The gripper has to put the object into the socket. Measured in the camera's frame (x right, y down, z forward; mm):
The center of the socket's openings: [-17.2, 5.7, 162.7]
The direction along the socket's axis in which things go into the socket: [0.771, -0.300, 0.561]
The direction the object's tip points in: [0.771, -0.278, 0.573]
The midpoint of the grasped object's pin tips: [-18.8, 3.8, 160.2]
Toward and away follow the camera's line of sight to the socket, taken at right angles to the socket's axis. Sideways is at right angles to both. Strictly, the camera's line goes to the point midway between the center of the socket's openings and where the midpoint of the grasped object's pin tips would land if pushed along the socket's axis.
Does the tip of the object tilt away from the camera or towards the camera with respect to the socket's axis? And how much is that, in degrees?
away, 0.8°

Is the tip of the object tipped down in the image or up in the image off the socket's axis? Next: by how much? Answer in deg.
down, 1.2°

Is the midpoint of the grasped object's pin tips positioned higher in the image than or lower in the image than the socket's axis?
higher

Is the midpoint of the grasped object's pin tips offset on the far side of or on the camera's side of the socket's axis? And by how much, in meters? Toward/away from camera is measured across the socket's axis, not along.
camera's side, 0.0015 m
